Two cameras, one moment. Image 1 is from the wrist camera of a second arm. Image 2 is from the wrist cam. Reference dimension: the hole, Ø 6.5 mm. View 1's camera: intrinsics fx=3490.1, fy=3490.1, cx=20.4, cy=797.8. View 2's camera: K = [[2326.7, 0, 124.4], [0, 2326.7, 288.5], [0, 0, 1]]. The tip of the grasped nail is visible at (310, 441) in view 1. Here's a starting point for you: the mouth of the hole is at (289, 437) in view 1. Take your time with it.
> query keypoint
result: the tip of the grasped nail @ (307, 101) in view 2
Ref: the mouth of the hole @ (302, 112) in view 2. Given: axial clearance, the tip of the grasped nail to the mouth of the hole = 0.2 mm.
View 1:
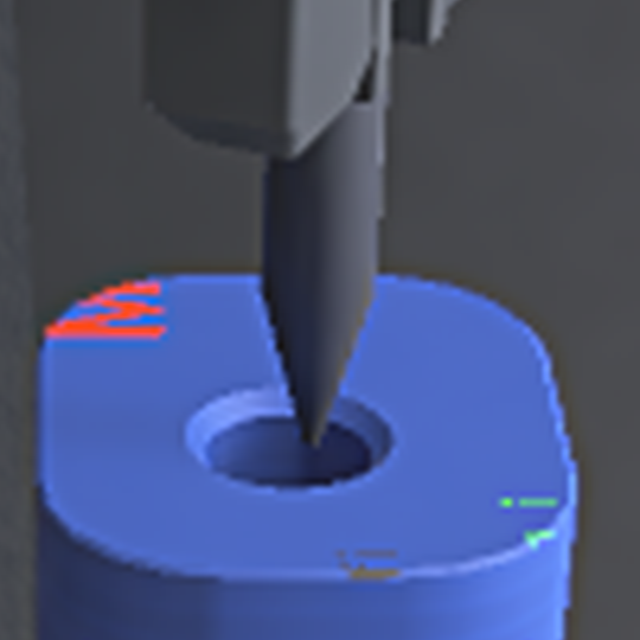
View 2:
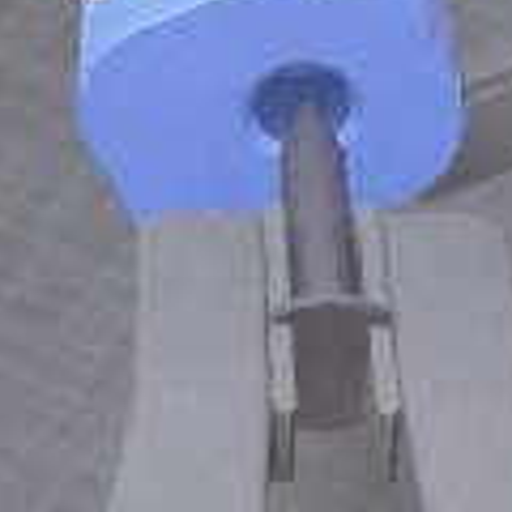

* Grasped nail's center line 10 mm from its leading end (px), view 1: (321, 202)
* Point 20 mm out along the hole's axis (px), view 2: (316, 297)
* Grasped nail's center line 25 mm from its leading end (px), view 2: (325, 339)
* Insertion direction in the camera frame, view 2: [0.02, -0.61, 0.79]
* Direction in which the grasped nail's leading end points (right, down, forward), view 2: [0.02, -0.61, 0.79]
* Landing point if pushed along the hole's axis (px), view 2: (307, 100)
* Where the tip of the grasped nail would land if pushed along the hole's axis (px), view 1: (310, 445)
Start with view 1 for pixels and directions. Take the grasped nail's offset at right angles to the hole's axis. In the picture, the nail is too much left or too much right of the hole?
Too much right
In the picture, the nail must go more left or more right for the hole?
More left
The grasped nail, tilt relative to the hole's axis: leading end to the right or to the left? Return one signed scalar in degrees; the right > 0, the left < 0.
0
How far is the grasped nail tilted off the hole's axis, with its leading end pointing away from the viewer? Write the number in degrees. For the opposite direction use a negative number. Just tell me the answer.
0
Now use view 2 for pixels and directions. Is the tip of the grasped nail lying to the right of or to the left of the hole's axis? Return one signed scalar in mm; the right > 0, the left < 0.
0.4
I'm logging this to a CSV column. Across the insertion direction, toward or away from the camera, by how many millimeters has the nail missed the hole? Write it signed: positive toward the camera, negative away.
0.9
